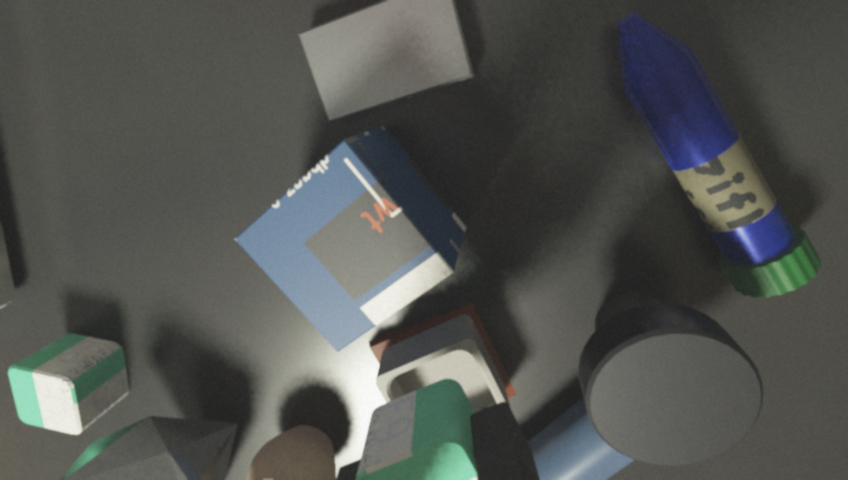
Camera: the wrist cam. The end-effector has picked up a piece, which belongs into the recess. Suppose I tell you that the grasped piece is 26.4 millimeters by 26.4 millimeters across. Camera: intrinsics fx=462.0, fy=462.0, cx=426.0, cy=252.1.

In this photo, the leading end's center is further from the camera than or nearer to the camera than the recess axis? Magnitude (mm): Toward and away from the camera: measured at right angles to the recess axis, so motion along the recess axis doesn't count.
5 mm nearer

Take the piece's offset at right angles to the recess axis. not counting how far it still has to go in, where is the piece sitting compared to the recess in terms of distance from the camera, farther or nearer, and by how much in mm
nearer, 5 mm

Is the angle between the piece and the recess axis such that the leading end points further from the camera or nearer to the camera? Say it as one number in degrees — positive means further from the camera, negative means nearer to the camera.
1

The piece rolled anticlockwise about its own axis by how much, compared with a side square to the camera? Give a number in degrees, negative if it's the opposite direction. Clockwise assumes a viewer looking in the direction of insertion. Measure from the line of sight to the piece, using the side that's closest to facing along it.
27

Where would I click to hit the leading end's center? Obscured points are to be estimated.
(431, 430)

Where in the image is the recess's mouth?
(445, 401)

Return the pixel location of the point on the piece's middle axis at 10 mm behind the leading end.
(430, 455)

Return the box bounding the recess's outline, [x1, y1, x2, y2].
[383, 346, 505, 453]

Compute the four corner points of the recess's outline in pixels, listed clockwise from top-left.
(383, 382), (467, 346), (505, 420), (424, 453)

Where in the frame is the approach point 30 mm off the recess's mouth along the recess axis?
(447, 471)

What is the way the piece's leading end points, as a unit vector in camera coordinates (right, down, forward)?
[0.03, -0.27, 0.96]

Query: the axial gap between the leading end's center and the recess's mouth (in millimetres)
20

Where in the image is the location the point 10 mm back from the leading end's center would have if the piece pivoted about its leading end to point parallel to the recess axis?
(431, 456)

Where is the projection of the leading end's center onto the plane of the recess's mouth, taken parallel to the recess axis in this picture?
(432, 388)
